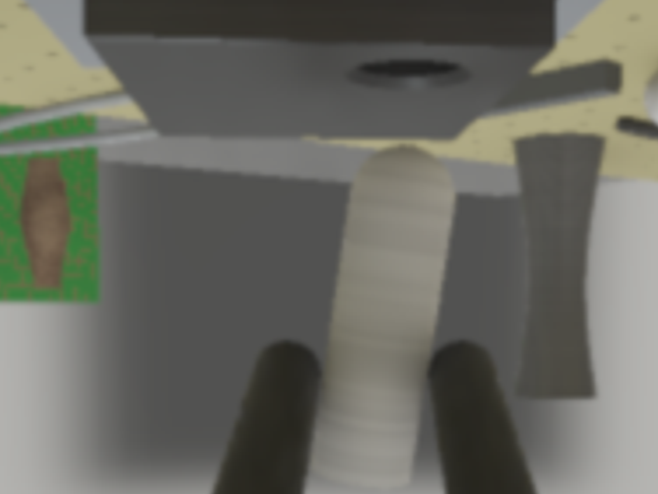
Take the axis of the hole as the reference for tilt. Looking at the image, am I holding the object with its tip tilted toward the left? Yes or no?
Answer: No
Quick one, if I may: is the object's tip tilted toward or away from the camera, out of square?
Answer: Toward
